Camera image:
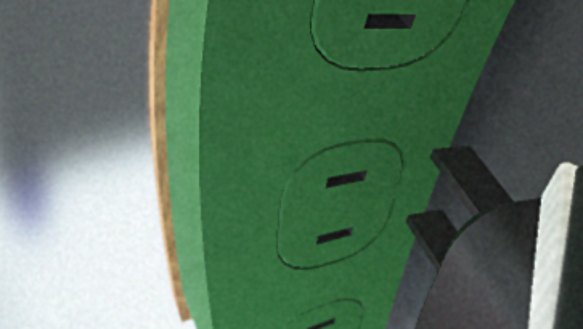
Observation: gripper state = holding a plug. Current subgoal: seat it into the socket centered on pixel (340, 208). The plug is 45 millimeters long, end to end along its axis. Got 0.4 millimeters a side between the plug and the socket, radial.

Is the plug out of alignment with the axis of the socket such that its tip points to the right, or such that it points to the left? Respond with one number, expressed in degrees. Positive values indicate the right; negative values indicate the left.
2
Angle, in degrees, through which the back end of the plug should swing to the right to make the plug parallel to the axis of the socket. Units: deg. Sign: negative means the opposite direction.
2
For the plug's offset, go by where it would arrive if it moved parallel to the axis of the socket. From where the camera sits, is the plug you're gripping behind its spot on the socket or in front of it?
In front
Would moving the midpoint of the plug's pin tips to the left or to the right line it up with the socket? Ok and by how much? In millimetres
Left, 14.3 mm
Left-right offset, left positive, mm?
-14.3 mm
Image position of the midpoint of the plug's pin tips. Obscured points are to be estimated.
(435, 183)
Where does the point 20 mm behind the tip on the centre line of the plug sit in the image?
(506, 284)
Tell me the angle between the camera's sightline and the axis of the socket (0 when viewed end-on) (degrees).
51 degrees
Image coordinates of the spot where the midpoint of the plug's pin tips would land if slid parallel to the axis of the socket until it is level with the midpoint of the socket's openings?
(402, 140)
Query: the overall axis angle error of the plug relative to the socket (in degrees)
2 degrees
